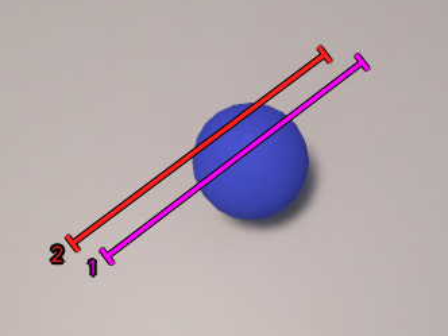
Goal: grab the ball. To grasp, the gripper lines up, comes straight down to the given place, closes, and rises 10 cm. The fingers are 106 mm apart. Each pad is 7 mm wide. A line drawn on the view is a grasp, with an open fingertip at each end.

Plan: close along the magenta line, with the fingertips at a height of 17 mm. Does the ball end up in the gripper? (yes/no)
yes
